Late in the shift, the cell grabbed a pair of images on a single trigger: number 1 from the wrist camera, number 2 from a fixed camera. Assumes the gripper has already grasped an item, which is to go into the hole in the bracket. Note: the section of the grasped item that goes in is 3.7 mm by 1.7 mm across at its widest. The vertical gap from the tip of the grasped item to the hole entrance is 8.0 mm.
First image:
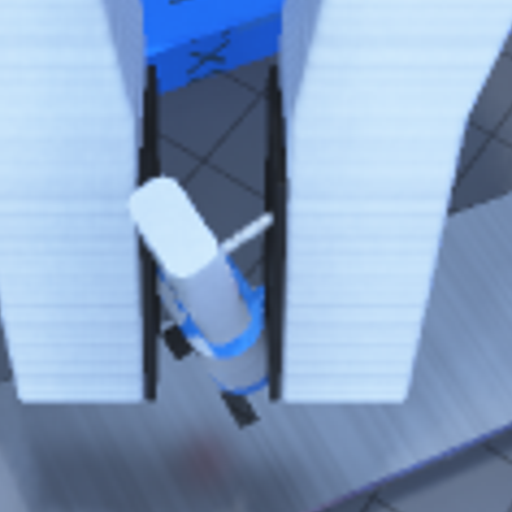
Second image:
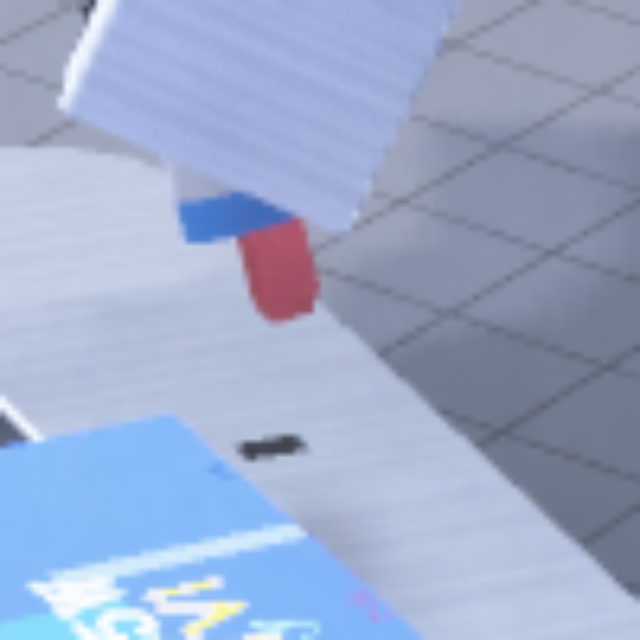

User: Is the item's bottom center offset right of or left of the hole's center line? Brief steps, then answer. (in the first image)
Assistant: Bottom at (238, 356), hole at (239, 406)
Gap along the axis ≈ 8.0 mm
Pushed straight in, it lands at (227, 398)
Its miss has a component of 14.3 px left
Scale that way ≈ 10.41 px/mm
Offset = 14.3 / 10.41 = 1.4 mm
=> left

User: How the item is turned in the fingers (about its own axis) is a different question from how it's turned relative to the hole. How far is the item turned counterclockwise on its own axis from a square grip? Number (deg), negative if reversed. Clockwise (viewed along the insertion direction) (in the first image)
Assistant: +32

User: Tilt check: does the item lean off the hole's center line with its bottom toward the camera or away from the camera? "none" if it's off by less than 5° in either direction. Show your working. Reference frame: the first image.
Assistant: Bottom at (238, 356)
30 mm back along its center line: (188, 258)
If it were straight, that would be at (295, 150)
The difference has a component of 113.7 px toward the camera
At about 11.08 px/mm, that's 113.7 / 11.08 = 10.3 mm
Its back end leans asin(10.3 / 30) = 20° that way, so its bottom points away from the camera
=> away

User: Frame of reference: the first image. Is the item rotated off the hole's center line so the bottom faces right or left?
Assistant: right
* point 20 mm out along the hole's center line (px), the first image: (272, 293)
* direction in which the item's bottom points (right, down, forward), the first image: [0.14, 0.19, 0.97]
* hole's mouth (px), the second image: (271, 447)
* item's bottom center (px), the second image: (291, 317)
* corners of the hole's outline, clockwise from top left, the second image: (231, 445), (295, 434), (311, 449), (247, 460)
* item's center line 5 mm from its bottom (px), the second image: (271, 236)
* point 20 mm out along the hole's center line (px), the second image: (285, 139)
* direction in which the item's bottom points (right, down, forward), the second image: [0.23, 0.95, 0.22]
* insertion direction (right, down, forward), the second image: [-0.06, 0.88, 0.47]
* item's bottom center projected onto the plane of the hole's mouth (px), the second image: (285, 439)

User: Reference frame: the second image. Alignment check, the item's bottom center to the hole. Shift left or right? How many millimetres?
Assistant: left, 0.8 mm

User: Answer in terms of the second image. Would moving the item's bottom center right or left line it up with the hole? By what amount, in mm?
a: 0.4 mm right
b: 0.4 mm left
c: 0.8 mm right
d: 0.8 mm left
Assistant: d
